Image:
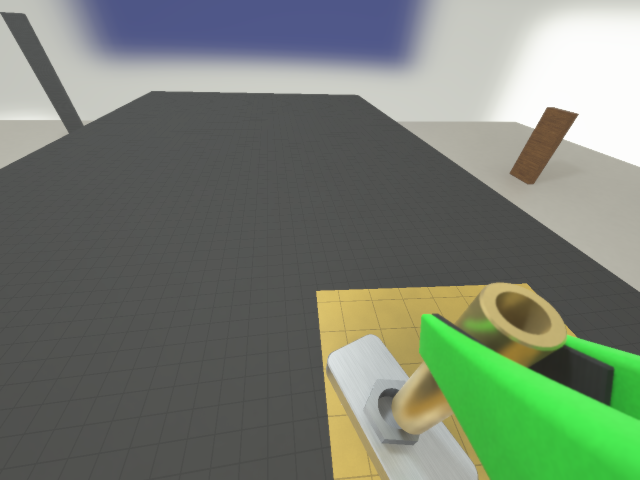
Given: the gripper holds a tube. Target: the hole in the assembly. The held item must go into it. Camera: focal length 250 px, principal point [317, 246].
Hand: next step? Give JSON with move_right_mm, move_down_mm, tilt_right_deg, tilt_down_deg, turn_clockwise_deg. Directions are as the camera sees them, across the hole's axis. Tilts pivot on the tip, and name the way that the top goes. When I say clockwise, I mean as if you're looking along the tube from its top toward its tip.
{"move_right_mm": -4.2, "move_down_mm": -4.7, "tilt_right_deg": 0, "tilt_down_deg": -3, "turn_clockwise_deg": 0}
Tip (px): [410, 411]
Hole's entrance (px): [395, 407]
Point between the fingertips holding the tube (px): [464, 334]
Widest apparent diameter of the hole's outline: 43 px
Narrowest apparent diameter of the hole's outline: 33 px
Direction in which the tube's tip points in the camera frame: [-0.04, 0.72, 0.69]
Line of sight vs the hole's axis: 24 degrees
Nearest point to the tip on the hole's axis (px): [400, 401]
